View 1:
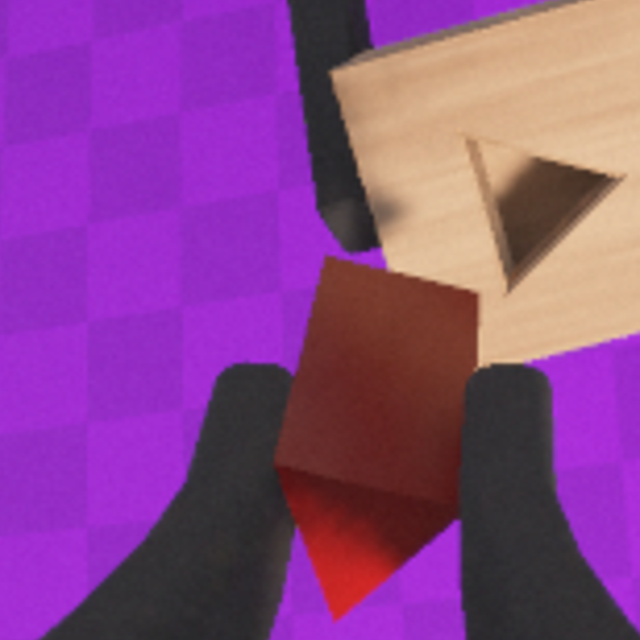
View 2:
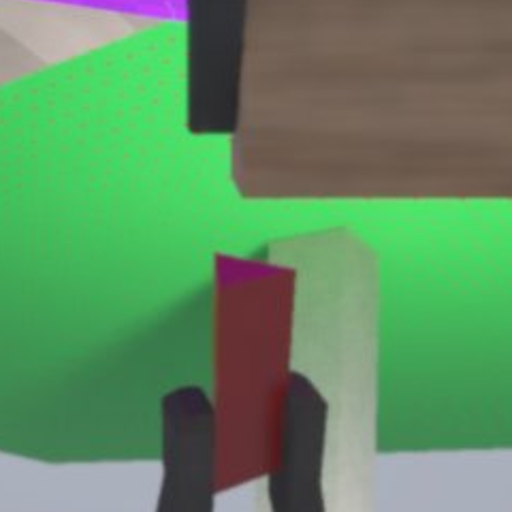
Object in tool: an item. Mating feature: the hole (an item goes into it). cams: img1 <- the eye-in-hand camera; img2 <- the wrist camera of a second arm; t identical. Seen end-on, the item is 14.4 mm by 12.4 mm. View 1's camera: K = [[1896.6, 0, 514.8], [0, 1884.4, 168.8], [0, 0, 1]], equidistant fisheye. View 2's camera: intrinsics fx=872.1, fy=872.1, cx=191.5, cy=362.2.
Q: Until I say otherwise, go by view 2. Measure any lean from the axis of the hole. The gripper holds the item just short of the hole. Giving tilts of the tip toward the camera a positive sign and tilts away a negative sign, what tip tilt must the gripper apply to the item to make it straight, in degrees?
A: -13°

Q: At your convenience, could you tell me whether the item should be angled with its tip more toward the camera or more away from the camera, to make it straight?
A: Away

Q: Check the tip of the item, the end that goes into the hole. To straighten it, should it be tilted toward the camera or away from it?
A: Away from it

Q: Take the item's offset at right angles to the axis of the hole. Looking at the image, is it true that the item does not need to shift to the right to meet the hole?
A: No

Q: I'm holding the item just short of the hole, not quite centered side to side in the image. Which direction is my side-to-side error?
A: Leftward.

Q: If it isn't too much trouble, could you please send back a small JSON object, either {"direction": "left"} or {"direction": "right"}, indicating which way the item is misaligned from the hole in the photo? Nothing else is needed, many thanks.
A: {"direction": "left"}

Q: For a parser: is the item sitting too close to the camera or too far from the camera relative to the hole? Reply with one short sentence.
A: It is too far from the camera.

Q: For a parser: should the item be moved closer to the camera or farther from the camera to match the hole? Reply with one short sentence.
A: It should be moved closer to the camera.

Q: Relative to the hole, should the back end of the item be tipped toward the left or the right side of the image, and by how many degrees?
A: Toward the right side, 2 degrees

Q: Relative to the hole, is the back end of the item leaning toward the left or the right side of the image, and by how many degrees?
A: Toward the left side, 2 degrees

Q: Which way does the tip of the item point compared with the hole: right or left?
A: Right
